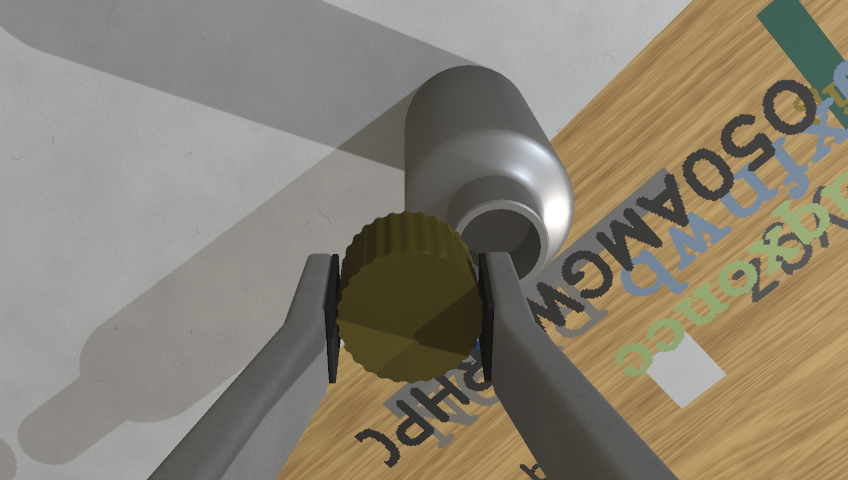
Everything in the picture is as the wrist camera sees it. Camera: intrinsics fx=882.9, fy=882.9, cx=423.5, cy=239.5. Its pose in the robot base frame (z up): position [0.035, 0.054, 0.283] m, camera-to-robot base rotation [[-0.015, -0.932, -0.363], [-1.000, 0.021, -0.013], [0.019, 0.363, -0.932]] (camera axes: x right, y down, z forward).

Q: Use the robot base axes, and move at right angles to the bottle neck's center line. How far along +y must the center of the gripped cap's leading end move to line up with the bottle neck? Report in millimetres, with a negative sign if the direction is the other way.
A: -20.0

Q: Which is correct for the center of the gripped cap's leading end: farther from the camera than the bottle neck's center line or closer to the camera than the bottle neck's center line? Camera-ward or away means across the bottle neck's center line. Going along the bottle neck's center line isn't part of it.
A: farther

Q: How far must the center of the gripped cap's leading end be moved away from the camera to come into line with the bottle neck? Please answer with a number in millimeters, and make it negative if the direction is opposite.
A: -1.1

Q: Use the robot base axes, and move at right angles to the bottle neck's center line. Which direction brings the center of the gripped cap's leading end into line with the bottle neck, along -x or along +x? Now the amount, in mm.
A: +x, 3.5 mm

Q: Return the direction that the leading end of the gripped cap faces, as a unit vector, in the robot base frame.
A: [0.00, 0.03, -1.00]

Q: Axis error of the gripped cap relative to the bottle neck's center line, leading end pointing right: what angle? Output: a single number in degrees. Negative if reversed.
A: -1.4

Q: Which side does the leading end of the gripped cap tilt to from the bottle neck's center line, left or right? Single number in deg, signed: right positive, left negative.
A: -1.4

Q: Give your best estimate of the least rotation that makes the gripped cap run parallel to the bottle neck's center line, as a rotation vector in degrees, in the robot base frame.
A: [-1, 0, 0]

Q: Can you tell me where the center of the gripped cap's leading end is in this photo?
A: (407,273)

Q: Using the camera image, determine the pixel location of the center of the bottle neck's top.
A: (499,248)

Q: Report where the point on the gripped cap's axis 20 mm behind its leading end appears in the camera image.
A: (410,314)

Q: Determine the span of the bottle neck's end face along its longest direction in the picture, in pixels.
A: 97 px

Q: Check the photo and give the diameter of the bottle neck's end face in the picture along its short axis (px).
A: 89 px

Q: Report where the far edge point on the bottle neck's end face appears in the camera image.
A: (504,291)

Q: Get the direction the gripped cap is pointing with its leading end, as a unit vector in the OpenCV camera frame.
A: [-0.04, -0.36, 0.93]

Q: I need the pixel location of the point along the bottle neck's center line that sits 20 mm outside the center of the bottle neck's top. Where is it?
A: (509,286)

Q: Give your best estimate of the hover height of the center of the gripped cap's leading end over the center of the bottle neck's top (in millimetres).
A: 4.6 mm

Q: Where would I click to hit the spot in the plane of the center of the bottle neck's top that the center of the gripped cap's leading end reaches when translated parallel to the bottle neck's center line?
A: (407,264)
